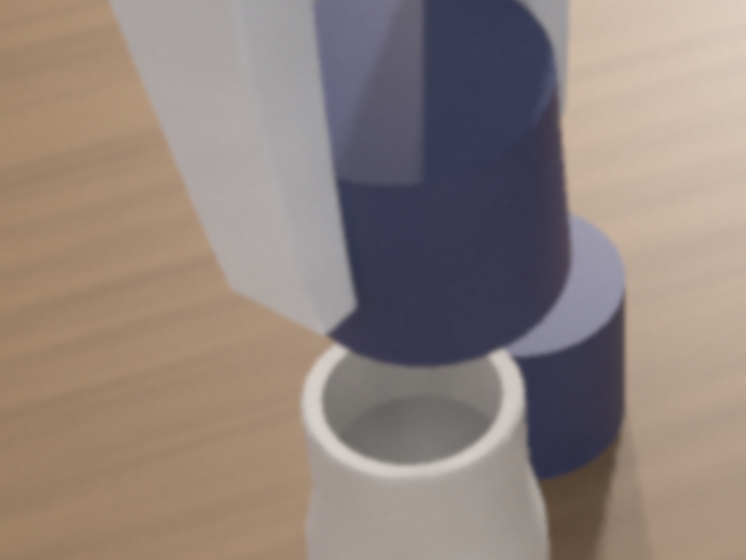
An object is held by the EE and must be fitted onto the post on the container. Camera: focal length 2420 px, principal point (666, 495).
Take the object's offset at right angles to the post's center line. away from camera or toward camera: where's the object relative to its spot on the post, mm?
away from camera, 2.9 mm
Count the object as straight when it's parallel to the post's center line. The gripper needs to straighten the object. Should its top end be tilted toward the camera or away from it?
away
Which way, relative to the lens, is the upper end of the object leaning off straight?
Toward the lens
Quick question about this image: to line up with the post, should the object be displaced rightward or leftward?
It should be displaced leftward.
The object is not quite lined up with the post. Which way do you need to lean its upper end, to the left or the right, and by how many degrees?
To the right, 2°
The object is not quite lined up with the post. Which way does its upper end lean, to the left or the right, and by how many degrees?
To the left, 2°
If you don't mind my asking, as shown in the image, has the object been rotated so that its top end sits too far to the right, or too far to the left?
Its top end sits 2° too far to the left.
